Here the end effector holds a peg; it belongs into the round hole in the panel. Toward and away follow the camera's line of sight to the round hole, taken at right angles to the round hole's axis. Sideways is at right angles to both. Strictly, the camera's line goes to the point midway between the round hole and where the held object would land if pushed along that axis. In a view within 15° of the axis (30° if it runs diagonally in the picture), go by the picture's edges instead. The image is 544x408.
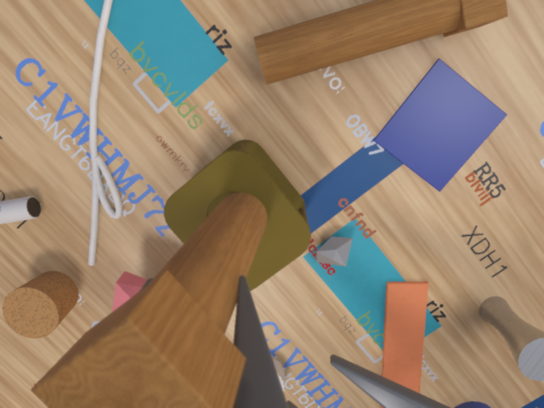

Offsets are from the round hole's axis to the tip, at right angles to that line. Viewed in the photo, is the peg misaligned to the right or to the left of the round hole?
Right

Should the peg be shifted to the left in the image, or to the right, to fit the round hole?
It should be shifted to the left.

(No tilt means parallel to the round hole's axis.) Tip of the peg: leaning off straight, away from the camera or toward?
Toward

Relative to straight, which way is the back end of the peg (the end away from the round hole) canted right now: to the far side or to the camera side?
Far side

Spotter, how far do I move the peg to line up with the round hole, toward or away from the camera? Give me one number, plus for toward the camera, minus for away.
-1.9 mm

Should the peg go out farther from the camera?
Yes

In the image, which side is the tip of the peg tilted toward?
Right

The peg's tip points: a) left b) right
b
